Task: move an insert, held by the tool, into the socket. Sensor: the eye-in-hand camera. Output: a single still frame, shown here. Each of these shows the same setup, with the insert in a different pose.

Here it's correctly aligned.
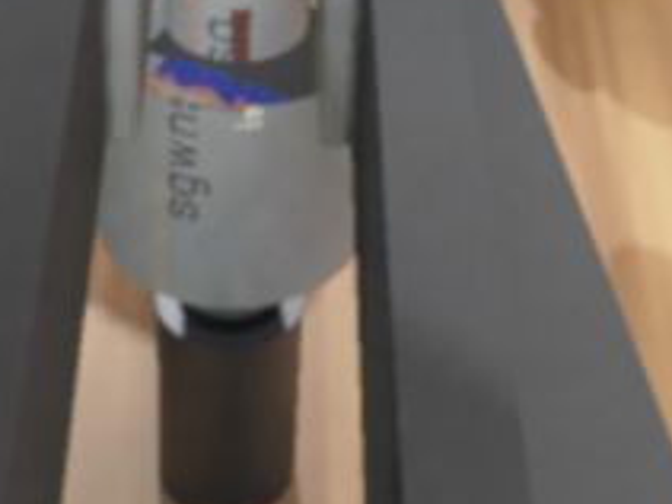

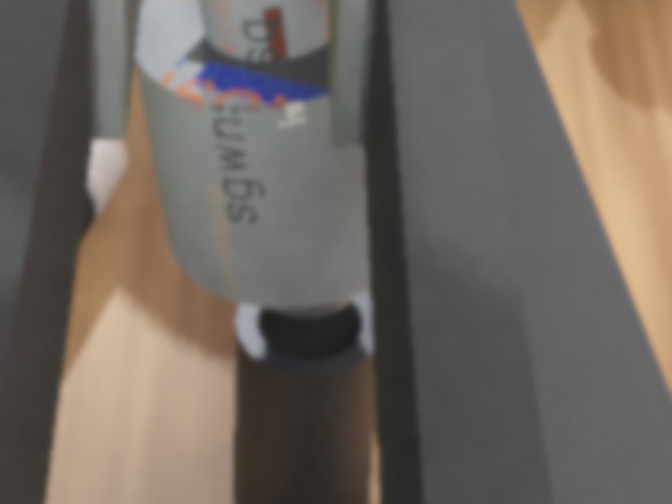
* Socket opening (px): (310, 321)
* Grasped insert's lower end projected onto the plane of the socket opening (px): (310, 308)

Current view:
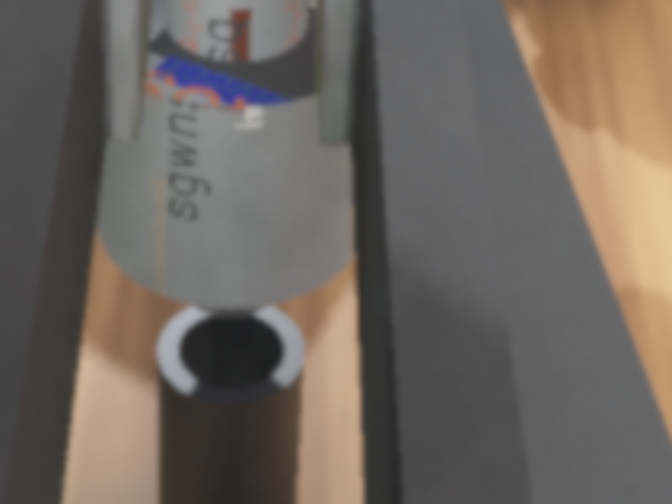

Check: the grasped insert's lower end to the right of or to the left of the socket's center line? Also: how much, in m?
Left, 0.0002 m
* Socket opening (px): (231, 349)
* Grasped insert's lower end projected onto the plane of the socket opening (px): (229, 328)

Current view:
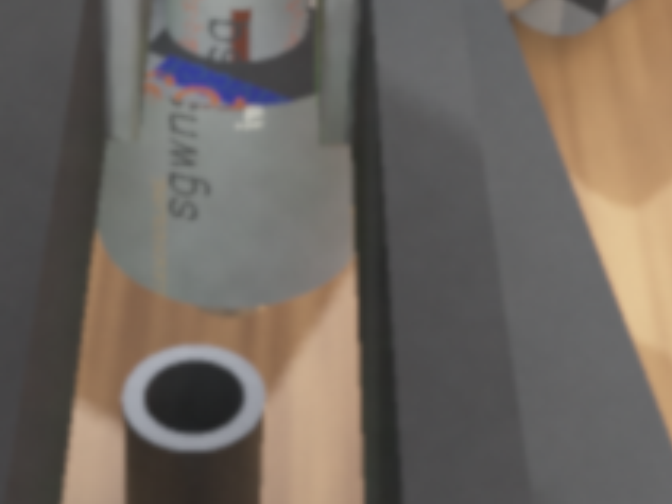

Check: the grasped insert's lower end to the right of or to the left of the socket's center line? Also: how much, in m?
Right, 0.0031 m
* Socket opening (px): (194, 396)
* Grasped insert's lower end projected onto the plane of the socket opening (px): (228, 397)

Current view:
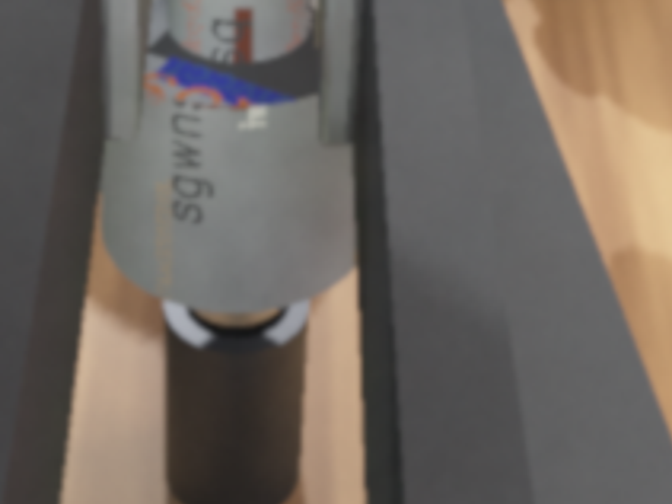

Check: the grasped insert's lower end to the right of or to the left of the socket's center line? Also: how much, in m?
0.0000 m
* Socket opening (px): (237, 301)
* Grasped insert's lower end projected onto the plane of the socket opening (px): (236, 320)

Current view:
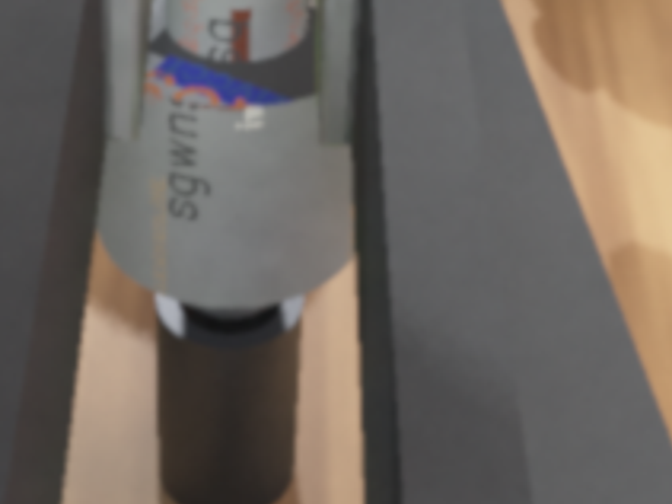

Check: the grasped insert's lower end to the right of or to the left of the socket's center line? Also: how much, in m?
0.0000 m
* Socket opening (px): (230, 296)
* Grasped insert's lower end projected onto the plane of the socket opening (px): (230, 295)

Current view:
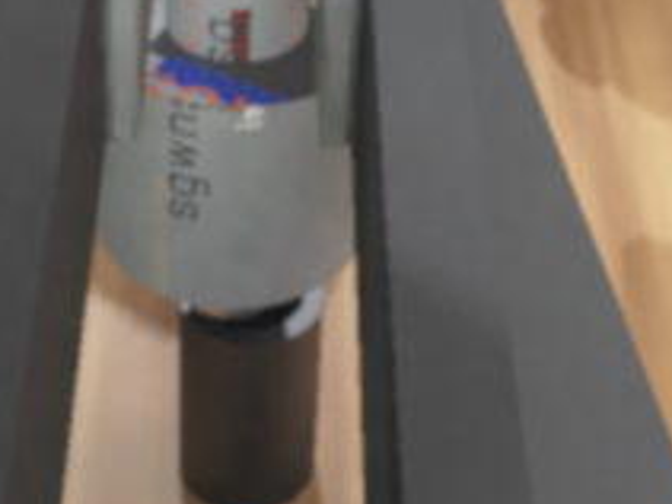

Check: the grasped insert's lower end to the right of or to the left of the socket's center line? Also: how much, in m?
Left, 0.0019 m
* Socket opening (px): (252, 292)
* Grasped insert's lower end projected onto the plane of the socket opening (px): (230, 297)

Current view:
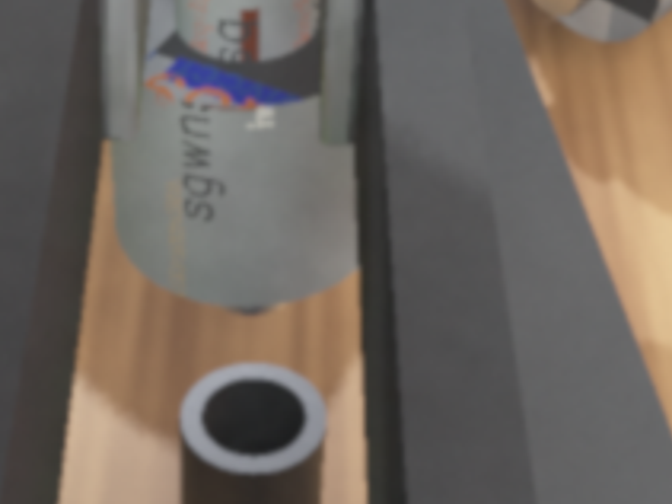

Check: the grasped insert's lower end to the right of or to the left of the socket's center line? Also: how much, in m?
Left, 0.0006 m
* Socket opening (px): (254, 416)
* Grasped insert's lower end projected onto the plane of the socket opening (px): (248, 372)
